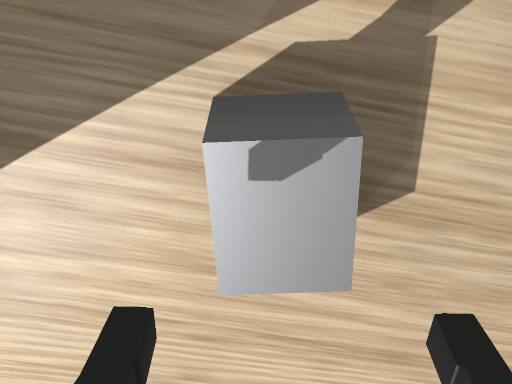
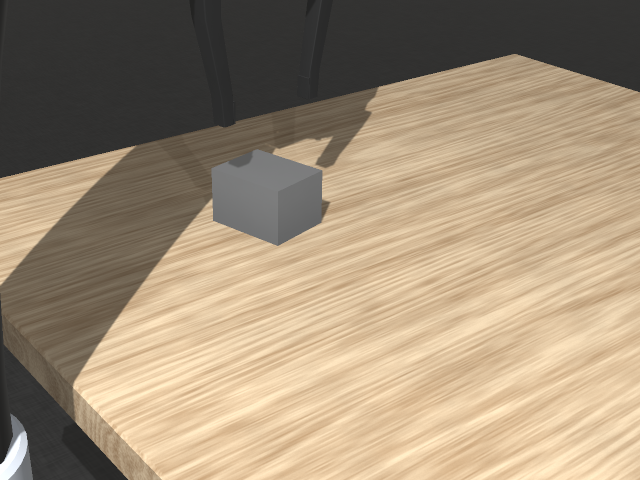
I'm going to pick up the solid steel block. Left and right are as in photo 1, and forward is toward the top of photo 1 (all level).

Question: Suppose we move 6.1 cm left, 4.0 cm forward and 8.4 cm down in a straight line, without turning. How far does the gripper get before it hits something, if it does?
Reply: About 6.2 cm
